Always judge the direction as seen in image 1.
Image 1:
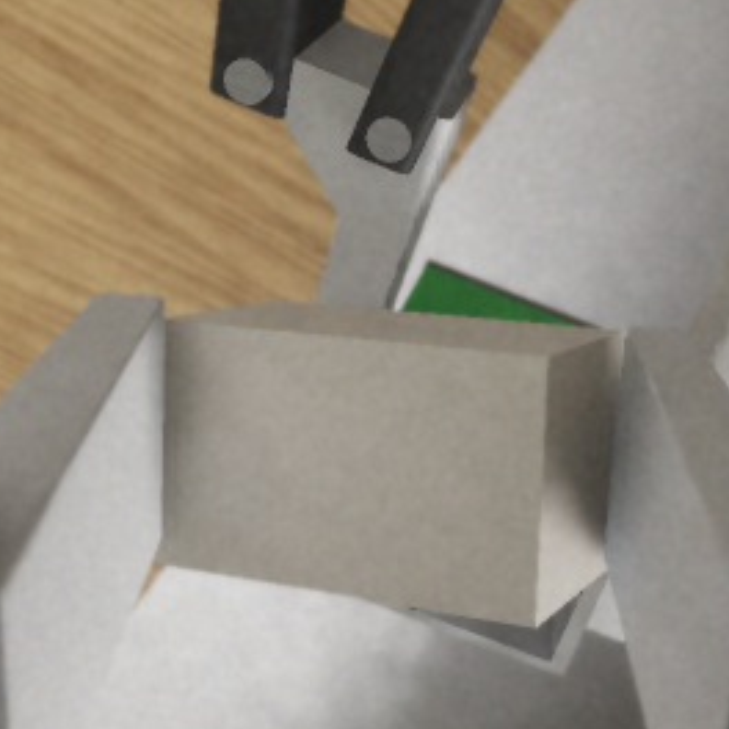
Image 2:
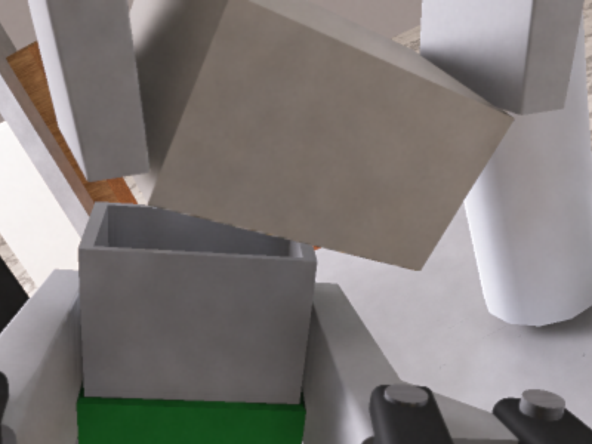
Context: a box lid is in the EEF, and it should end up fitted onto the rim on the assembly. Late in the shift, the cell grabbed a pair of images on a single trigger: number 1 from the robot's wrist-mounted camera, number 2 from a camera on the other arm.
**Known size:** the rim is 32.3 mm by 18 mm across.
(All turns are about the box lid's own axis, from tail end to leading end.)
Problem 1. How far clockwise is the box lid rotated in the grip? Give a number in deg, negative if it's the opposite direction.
-2

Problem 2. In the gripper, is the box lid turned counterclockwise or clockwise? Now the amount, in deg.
counterclockwise, 2°
